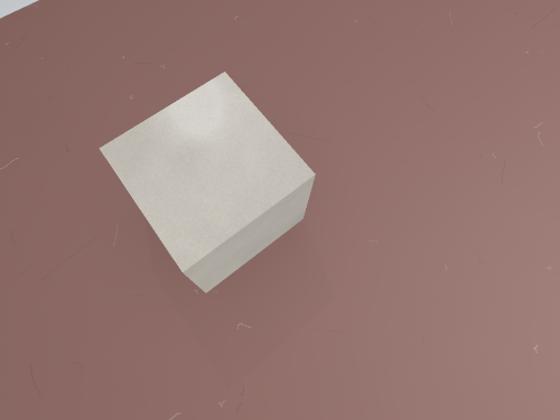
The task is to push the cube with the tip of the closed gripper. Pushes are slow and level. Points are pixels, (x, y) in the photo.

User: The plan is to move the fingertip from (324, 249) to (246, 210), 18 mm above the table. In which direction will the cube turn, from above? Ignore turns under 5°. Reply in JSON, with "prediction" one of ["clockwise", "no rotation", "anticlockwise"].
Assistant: {"prediction": "no rotation"}
